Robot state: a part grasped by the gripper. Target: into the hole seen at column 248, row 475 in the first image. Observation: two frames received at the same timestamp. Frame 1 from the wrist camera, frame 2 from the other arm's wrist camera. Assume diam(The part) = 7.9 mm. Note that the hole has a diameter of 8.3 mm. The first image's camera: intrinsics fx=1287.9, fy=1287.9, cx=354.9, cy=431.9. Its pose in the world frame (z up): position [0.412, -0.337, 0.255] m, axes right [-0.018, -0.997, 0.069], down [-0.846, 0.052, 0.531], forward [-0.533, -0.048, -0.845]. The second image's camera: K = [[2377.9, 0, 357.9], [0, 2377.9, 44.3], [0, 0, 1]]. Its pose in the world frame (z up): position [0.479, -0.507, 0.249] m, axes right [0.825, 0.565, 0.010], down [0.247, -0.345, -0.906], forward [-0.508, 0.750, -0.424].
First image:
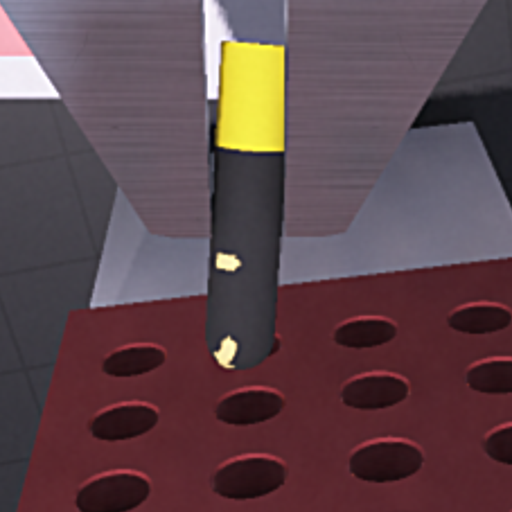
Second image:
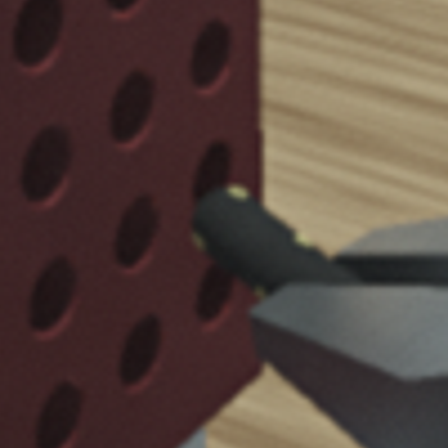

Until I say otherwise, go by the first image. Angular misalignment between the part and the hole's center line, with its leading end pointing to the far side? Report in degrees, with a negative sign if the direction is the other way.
-14
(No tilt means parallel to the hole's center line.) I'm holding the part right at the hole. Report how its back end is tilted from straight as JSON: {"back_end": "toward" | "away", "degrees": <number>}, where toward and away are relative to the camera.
{"back_end": "away", "degrees": 14}
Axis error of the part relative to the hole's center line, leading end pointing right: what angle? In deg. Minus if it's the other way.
-13
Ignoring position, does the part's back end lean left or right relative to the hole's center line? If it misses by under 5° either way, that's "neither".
right
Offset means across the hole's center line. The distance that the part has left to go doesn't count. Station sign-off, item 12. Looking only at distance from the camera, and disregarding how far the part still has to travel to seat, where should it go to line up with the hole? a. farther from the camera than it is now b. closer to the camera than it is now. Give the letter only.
b
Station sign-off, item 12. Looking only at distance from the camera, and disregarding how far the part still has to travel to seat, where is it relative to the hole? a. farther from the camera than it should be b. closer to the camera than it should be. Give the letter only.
a
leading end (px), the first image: [237, 368]
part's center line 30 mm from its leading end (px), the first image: [254, 99]
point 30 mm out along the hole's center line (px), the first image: [205, 228]
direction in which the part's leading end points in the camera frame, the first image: [-0.09, 0.95, 0.29]
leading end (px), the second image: [203, 205]
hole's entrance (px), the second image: [134, 108]
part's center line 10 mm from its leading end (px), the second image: [268, 256]
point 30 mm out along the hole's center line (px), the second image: [378, 176]
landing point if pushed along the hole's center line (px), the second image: [137, 185]
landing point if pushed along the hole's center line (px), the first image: [248, 431]
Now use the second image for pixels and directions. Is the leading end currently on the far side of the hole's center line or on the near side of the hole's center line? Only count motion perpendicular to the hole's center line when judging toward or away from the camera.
far side
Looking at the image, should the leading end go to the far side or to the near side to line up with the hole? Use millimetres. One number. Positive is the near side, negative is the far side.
5.1
